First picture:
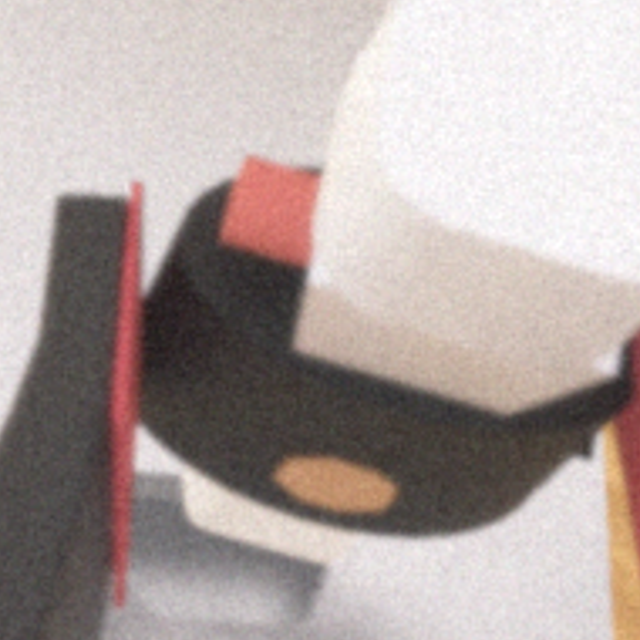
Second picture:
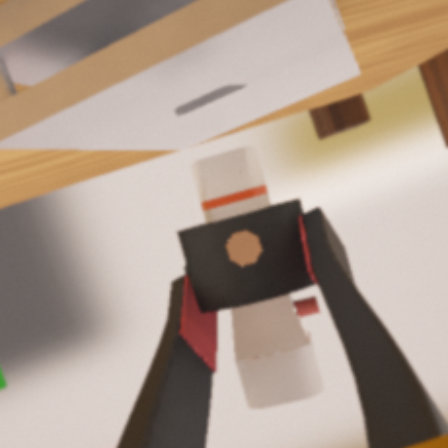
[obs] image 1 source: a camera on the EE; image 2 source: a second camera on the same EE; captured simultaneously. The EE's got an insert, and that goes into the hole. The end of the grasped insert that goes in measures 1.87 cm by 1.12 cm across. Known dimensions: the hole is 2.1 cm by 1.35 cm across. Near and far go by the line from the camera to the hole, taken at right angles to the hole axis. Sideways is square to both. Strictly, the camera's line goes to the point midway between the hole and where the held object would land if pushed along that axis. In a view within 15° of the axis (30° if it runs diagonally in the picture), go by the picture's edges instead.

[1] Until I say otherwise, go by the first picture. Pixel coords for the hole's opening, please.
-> x=229, y=548

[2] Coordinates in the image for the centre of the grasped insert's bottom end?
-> x=273, y=487

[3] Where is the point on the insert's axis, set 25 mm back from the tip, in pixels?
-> x=358, y=376

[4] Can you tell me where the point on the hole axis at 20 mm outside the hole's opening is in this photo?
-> x=264, y=471

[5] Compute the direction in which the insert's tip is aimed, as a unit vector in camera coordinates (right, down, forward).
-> [-0.22, 0.40, 0.89]

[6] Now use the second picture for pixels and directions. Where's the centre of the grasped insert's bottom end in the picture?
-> x=221, y=154

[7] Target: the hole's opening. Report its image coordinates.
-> x=206, y=99

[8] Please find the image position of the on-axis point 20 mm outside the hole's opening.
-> x=233, y=171

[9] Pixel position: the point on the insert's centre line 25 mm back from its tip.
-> x=245, y=245

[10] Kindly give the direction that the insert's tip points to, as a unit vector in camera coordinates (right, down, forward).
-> [-0.27, -0.96, -0.10]

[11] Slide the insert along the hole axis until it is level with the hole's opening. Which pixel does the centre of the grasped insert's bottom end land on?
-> x=201, y=102

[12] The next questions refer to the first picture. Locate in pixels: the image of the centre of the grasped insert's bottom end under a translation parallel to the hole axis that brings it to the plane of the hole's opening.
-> x=247, y=543

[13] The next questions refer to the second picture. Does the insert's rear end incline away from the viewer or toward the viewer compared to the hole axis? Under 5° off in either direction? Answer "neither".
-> neither

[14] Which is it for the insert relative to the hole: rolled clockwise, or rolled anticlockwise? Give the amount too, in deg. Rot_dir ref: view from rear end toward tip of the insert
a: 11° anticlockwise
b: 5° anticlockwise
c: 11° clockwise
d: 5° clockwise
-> c

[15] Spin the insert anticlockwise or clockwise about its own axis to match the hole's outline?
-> Anticlockwise

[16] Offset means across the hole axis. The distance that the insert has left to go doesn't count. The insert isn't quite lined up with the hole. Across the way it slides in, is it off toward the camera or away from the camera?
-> away

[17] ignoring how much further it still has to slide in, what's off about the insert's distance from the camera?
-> it's too far

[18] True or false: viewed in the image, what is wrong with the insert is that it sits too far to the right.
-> False

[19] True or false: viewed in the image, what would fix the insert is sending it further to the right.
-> True

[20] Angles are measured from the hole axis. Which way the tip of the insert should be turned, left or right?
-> It should be turned to the left.

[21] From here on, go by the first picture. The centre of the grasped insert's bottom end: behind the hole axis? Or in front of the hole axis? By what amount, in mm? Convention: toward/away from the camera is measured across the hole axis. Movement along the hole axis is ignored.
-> 1.2 mm behind

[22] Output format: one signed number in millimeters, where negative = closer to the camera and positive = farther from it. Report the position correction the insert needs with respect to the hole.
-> -1.2
